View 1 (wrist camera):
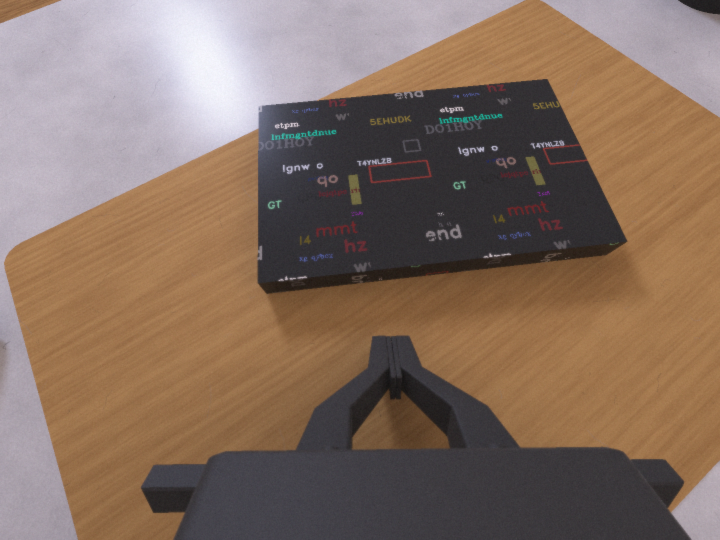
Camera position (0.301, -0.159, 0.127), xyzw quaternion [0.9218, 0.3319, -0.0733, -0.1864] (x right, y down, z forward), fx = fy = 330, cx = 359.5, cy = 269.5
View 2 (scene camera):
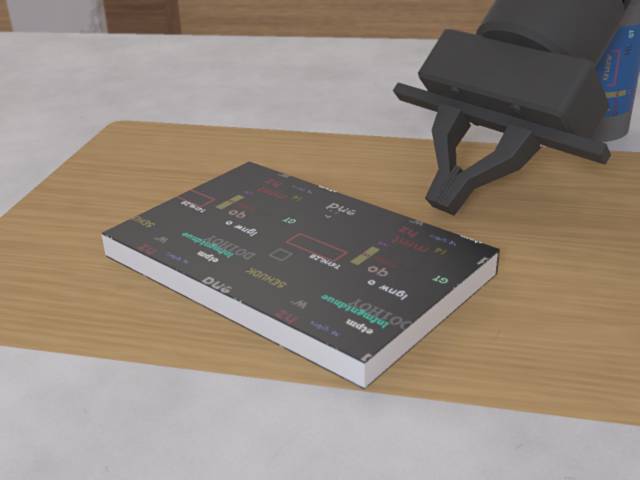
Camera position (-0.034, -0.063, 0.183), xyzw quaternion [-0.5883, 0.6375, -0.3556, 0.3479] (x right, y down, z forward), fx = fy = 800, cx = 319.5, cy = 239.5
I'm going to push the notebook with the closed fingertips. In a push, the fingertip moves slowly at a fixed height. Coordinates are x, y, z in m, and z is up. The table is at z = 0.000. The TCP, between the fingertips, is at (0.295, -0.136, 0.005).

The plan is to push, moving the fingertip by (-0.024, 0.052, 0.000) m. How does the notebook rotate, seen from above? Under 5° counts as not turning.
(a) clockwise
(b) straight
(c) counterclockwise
b

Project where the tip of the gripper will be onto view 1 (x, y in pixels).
(419, 215)
